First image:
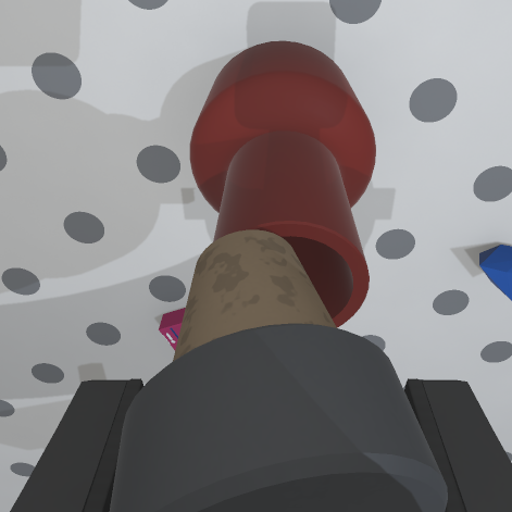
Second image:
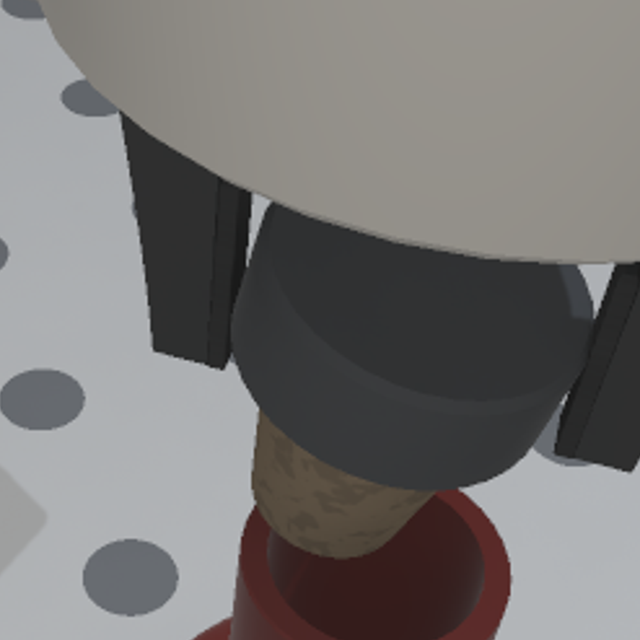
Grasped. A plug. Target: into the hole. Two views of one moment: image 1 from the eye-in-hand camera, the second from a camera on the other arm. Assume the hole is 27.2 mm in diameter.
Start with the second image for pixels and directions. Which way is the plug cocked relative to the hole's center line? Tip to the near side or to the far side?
far side

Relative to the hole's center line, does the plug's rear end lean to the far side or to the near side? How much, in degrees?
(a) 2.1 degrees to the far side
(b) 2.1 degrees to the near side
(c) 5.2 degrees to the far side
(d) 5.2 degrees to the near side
b

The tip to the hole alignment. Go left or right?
right

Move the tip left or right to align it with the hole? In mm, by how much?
right, 7.7 mm

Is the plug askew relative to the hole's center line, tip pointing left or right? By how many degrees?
left, 9.5 degrees

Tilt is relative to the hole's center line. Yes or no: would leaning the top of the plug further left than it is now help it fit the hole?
yes

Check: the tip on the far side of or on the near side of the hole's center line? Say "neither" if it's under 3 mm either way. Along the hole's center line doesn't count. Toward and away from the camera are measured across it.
far side

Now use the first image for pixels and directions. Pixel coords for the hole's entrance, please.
(287, 287)

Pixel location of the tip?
(246, 269)

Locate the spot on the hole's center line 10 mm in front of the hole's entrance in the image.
(289, 330)

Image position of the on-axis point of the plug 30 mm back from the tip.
(271, 448)

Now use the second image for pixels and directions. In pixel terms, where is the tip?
(327, 491)

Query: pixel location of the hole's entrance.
(376, 557)

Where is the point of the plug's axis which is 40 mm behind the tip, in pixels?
(432, 270)

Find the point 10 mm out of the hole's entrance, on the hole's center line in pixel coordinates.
(388, 506)

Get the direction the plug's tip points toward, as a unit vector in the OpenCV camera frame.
[-0.23, 0.59, 0.78]

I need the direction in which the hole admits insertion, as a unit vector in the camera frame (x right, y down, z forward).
[-0.07, 0.65, 0.75]

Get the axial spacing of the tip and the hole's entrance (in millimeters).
1.8 mm

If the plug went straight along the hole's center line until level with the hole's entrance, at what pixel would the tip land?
(325, 501)

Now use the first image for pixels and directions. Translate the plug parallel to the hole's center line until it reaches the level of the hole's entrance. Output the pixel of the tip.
(247, 262)

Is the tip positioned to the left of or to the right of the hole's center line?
left

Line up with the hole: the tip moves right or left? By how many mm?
right, 8.3 mm
